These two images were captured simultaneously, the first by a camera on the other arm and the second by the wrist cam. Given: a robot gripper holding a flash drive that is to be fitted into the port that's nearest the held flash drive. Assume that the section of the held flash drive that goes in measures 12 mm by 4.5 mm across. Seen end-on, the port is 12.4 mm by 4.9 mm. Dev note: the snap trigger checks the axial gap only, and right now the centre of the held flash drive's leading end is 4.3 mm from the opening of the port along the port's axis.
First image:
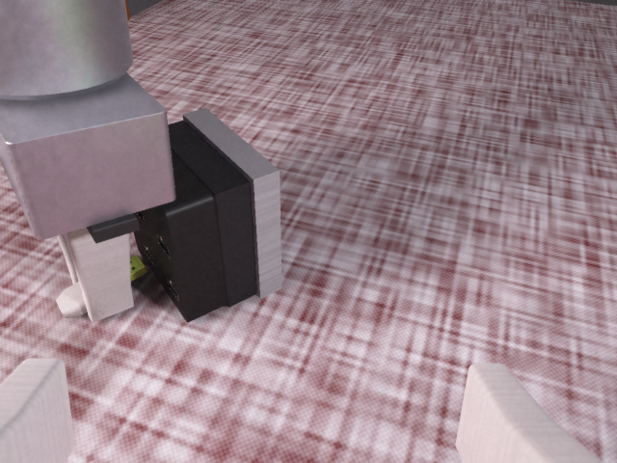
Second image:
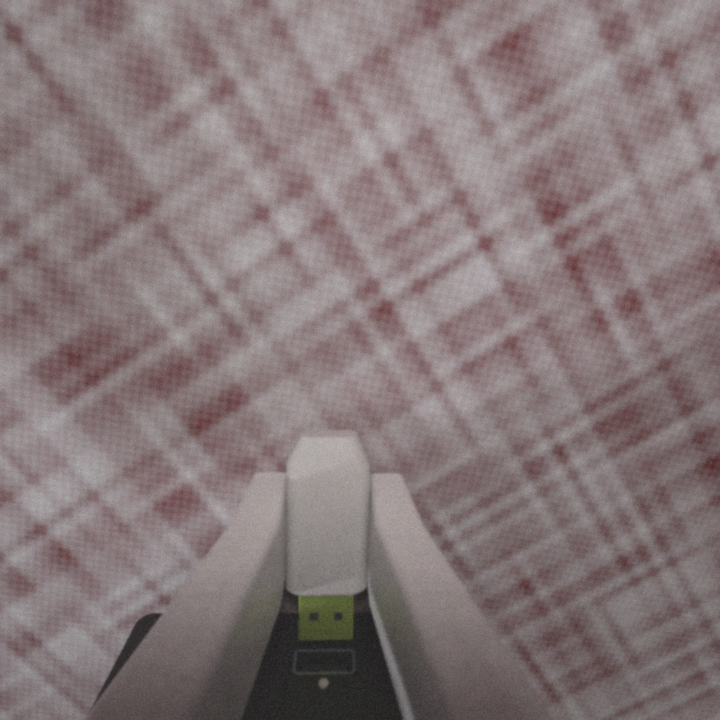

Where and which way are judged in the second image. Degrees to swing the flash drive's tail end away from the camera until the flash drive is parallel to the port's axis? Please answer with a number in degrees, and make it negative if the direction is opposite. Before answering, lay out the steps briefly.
If it were straight, the flash drive would be seen about 43° from end-on
It's seen about 53° from end-on
Its tail end leans 53 - 43 = 10° further from the camera, so its tip points nearer to the camera
=> -10
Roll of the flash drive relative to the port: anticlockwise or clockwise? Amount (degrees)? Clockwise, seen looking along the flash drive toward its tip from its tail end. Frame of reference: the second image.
anticlockwise, 1 deg
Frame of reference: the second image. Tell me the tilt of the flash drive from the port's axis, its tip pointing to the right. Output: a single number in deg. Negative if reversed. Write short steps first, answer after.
Tip at (325, 633)
30 mm back along its center line: (327, 505)
If it were straight, that would be at (328, 518)
The difference has a component of 1.1 px to the left
At about 4.69 px/mm, that's 1.1 / 4.69 = 0.2 mm
Its tail end leans asin(0.2 / 30) = 0° that way
=> 0
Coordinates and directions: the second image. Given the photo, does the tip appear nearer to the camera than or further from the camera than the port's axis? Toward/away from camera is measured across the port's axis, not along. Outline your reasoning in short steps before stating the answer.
The second image: tip at (325, 633), port at (324, 661)
The first image: tip at (142, 262), port at (149, 255)
Let g be the gap along the axis, d the offset away from the second image's camera, and s the offset to the right in the second image
s ≈ 0.2 mm
In the second image it looks 5.2 mm out along the axis: 0.65 g + 0.76 d = 5.2
In the first image it looks 4.6 mm out along the axis: 0.98 g + 0.12 d + 0.13 s = 4.6
Solving: g = 4.3 mm, d = 3.2 mm
=> further
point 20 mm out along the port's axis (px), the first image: (112, 270)
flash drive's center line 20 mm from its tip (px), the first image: (108, 282)
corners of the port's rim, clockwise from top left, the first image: (144, 245), (153, 258), (154, 265), (145, 252)
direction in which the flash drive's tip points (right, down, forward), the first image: [0.80, -0.49, 0.34]
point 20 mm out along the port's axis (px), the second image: (326, 586)
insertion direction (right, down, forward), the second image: [-0.04, 0.96, 0.27]
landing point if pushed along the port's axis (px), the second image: (325, 648)
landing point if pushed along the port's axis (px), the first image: (150, 259)
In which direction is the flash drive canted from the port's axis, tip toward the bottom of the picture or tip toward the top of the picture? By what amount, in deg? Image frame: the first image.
up, 8 deg
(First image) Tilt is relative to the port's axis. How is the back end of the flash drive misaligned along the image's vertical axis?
Tilted down
